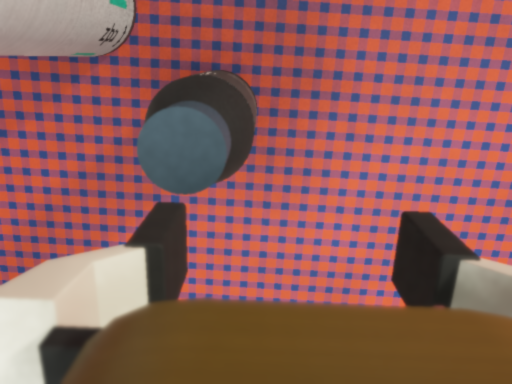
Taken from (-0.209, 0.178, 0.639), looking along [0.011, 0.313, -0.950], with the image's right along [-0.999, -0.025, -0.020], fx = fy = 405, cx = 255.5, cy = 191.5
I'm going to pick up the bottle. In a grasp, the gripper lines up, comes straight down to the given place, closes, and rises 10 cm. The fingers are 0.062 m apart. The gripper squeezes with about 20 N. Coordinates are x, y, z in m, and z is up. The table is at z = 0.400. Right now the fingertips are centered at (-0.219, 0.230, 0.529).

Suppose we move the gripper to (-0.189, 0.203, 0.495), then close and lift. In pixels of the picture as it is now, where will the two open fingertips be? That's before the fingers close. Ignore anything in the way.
(120, 127) and (293, 134)

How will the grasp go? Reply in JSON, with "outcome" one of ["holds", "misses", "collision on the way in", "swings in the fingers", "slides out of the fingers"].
{"outcome": "holds"}
